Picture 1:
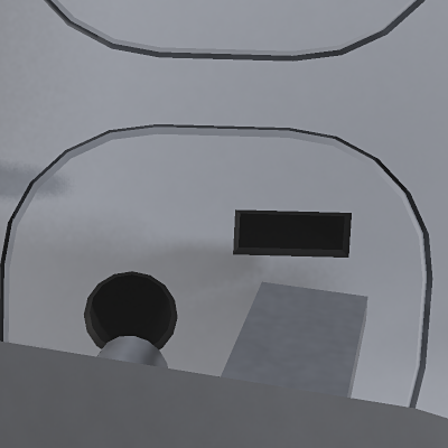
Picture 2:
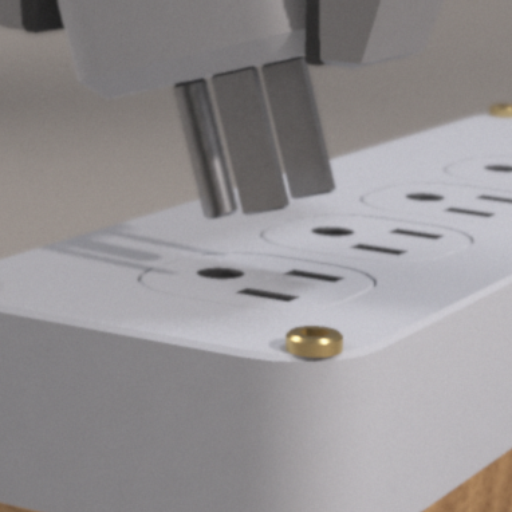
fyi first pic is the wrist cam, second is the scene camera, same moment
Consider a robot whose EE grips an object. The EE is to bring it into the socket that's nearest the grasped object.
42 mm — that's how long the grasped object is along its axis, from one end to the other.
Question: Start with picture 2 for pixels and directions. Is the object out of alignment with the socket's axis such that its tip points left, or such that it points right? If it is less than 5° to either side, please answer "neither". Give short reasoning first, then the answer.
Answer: Tip at (258, 209)
20 mm back along its center line: (222, 59)
If it were straight, that would be at (260, 57)
The difference has a component of 38.2 px left
At about 7.71 px/mm, that's 38.2 / 7.71 = 5.0 mm
Its tail end leans asin(5.0 / 20) = 14° that way, so its tip points right
=> Right
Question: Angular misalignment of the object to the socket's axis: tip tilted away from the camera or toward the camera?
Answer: Toward
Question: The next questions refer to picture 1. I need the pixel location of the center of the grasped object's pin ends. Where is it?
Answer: (225, 382)
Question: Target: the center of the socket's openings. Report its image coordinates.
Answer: (214, 317)
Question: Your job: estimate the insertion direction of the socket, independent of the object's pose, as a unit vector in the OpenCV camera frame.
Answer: [0.00, -0.18, 0.98]
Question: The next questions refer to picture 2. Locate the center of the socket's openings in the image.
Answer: (258, 279)
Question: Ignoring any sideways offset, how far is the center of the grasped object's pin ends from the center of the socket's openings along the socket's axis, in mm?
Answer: 9.6 mm
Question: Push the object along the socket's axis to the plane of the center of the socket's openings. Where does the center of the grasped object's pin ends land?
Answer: (257, 279)
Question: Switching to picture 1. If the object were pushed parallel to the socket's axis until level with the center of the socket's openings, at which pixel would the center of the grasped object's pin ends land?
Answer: (212, 317)
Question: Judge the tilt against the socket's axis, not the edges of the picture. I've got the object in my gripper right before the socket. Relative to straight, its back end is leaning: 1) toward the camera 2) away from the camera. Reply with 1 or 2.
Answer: 1
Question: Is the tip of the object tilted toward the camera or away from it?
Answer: away
